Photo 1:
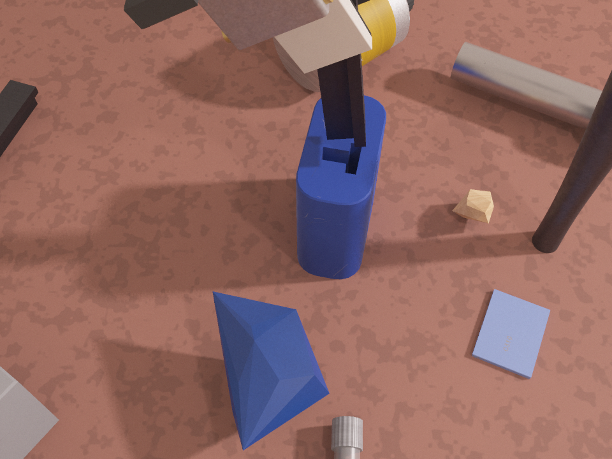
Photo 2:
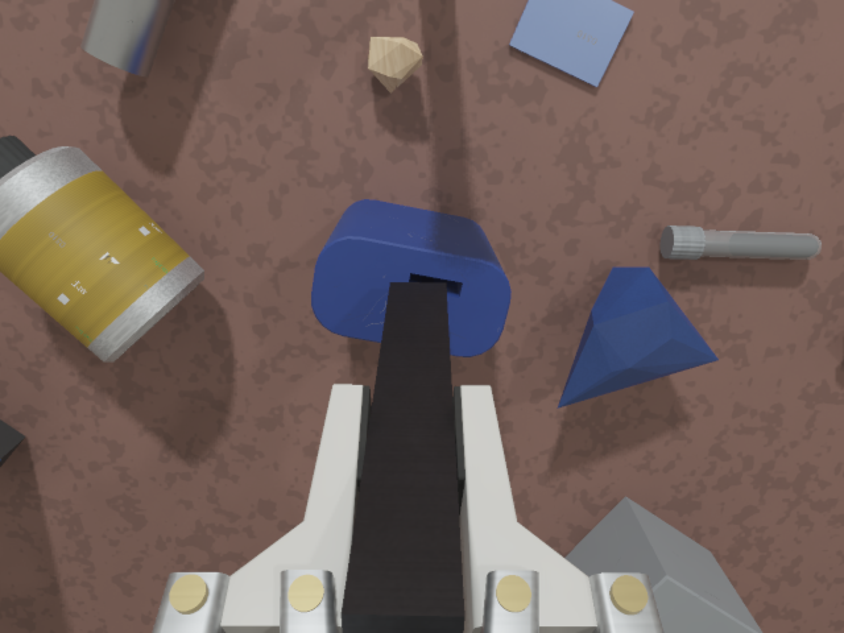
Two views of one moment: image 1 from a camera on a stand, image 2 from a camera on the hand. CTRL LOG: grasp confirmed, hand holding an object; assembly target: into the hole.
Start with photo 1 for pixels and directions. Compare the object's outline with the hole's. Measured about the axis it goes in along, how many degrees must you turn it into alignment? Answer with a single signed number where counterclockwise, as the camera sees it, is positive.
-10 degrees
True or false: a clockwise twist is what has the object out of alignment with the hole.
False
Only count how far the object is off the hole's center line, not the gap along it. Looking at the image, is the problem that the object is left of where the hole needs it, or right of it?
It's right of it.
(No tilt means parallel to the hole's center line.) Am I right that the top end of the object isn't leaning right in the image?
Yes
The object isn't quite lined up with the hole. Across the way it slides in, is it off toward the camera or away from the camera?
away
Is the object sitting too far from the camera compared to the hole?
Yes
